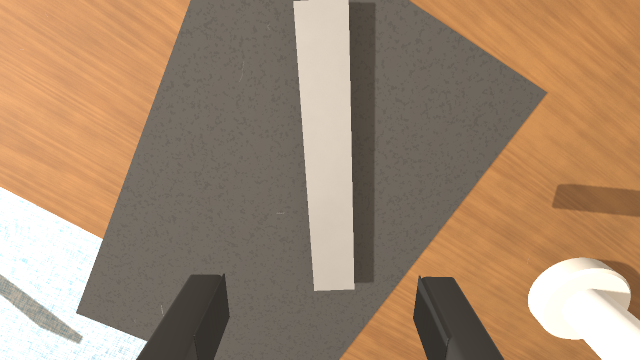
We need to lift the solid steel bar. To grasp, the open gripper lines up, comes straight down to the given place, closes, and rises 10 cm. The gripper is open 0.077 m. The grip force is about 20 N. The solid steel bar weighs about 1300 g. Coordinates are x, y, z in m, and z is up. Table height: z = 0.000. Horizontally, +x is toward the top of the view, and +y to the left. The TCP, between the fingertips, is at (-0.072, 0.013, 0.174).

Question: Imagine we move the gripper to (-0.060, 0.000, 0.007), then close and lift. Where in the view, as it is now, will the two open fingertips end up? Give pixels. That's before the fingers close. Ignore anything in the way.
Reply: (293, 157) and (379, 158)

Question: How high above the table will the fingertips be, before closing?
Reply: 0.007 m

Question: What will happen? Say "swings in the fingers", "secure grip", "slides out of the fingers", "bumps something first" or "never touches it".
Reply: secure grip

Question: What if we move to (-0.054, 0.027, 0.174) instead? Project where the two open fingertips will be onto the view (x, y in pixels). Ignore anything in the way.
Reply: (185, 259) and (382, 261)

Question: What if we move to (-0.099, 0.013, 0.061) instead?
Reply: (272, 225) and (371, 226)

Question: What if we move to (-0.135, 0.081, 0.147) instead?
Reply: (131, 353) and (268, 355)

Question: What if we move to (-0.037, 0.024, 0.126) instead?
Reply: (225, 177) and (375, 178)

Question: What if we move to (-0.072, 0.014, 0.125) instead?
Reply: (251, 236) and (390, 237)

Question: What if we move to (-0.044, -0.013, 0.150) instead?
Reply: (292, 209) and (464, 210)

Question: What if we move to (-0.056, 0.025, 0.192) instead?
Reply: (173, 294) and (400, 296)
